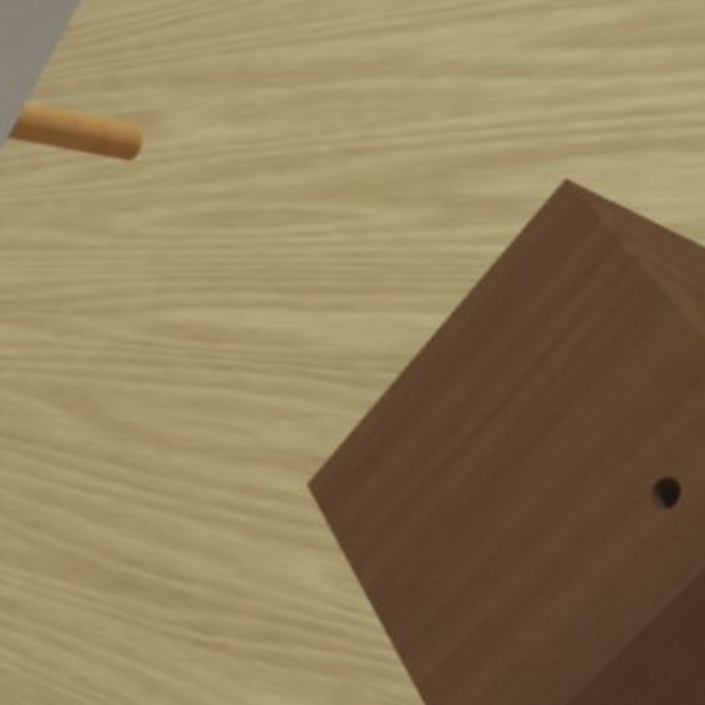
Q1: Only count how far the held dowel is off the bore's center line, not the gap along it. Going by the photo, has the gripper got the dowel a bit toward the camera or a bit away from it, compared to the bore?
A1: A bit away from the camera, 17 mm.
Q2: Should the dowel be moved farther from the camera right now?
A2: No
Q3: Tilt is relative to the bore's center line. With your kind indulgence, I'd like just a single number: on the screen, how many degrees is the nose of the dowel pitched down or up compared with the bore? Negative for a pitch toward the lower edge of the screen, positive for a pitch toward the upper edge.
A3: +10°
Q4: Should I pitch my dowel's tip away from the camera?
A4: No.
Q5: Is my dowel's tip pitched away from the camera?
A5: Yes.
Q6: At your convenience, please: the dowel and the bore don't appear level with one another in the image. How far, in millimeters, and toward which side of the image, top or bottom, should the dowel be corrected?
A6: Toward the bottom, 14 mm
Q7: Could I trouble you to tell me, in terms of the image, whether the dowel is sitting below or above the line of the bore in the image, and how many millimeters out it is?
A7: Above, 14 mm
